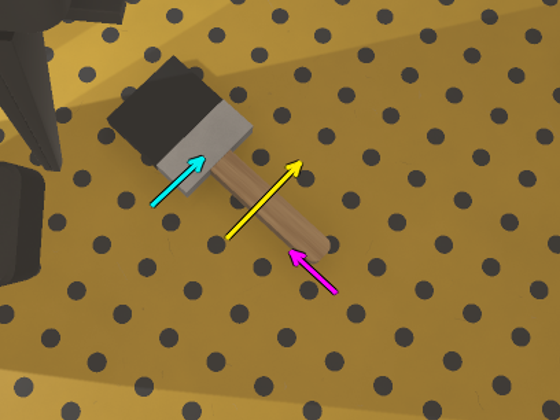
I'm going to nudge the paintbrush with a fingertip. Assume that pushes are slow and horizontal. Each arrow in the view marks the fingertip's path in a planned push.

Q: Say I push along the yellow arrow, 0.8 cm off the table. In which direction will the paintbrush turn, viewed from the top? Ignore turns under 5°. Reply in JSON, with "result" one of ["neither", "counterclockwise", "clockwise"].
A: {"result": "counterclockwise"}
